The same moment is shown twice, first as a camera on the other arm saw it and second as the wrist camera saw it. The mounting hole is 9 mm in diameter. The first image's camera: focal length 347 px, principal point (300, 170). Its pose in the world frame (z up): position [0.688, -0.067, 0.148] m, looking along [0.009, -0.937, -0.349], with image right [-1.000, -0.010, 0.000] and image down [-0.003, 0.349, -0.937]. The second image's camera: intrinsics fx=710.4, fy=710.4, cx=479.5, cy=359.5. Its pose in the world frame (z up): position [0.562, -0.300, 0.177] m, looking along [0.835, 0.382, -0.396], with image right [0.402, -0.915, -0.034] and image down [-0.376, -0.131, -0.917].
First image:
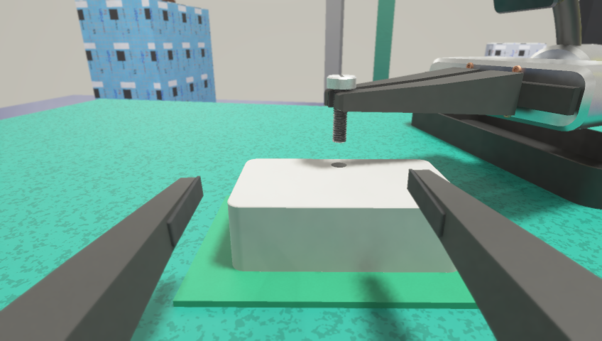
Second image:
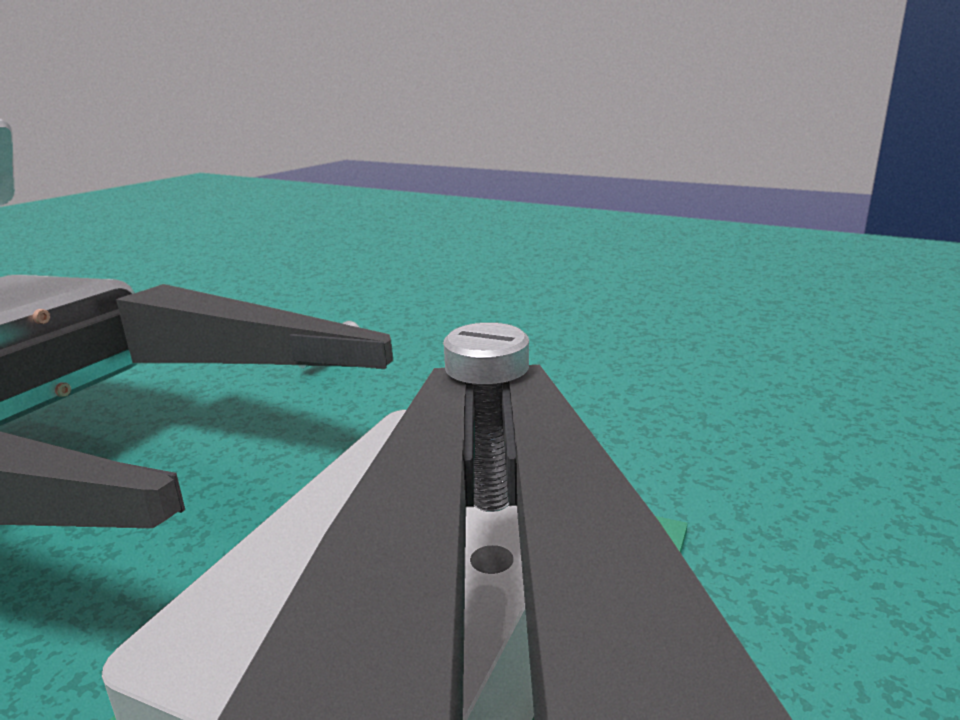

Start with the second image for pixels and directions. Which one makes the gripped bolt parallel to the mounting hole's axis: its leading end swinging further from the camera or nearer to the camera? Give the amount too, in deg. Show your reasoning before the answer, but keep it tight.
Leading end at (491, 501)
30 mm back along its center line: (486, 361)
If it were straight, that would be at (486, 361)
The difference has a component of 0.1 px further from the camera
At about 2.21 px/mm, that's 0.1 / 2.21 = 0.0 mm
Its rear end leans asin(0.0 / 30) = 0° that way
Answer: 0°

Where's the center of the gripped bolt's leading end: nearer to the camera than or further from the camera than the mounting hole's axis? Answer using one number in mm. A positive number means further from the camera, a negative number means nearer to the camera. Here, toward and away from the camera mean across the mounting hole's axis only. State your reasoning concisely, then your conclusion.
The second image: leading end at (491, 501), mounting hole at (491, 559)
The first image: leading end at (339, 141), mounting hole at (338, 164)
Let g be the gap along the axis, d the offset away from the second image's camera, and s the offset to the right in the second image
s ≈ 0.3 mm
In the second image it looks 11.0 mm out along the axis: 0.78 g + 0.63 d = 11.0
In the first image it looks 13.1 mm out along the axis: 0.94 g - 0.17 d + 0.29 s = 13.1
Solving: g = 13.9 mm, d = 0.3 mm
Answer: 0.3

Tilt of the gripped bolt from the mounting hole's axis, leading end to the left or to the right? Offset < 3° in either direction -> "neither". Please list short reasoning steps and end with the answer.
Leading end at (491, 501)
30 mm back along its center line: (486, 361)
If it were straight, that would be at (486, 361)
The difference has a component of 0.2 px to the right
At about 5.54 px/mm, that's 0.2 / 5.54 = 0.0 mm
Its rear end leans asin(0.0 / 30) = 0° that way
Answer: neither

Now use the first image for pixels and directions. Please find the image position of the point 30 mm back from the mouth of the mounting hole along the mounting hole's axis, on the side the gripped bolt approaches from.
(341, 112)

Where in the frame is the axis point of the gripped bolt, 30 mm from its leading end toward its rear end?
(341, 85)

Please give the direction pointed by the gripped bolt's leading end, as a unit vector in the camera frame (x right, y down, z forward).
[0.00, 0.94, 0.35]

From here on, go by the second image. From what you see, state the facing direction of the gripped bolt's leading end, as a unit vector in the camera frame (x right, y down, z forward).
[0.03, 0.92, 0.39]

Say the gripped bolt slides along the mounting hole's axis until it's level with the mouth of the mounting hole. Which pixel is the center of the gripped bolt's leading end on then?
(493, 558)

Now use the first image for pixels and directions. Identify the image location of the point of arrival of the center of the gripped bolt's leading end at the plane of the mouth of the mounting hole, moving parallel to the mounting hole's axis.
(338, 164)
